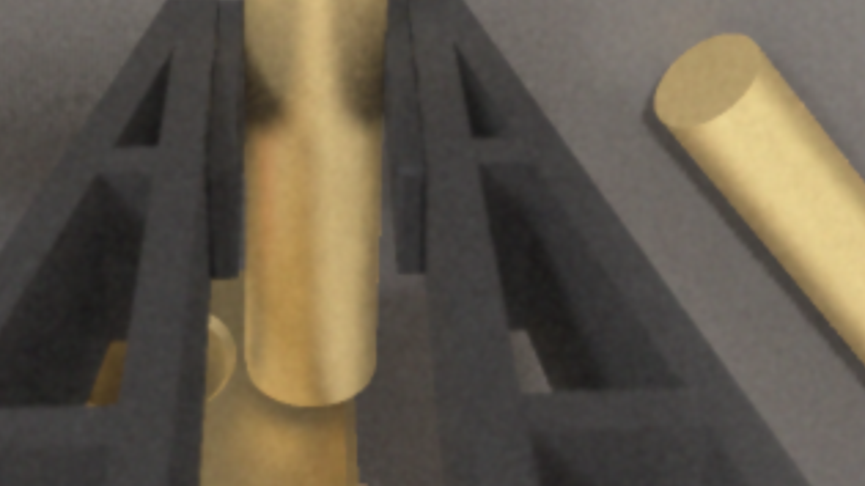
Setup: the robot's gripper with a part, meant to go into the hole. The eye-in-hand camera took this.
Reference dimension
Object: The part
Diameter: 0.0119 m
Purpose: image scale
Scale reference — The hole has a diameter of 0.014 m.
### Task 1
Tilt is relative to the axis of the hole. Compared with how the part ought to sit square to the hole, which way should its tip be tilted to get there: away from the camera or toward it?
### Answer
Away from the camera
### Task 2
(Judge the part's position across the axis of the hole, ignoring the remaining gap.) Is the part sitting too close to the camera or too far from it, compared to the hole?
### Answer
Too close
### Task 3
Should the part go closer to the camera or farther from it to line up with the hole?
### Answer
Farther
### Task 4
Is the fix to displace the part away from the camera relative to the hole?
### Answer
Yes
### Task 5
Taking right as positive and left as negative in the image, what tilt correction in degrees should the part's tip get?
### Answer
2°
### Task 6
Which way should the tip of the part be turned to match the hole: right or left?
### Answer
Right
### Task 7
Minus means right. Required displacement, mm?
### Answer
14.6 mm
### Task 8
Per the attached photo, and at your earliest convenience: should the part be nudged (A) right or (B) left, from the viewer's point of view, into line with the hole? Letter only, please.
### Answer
B
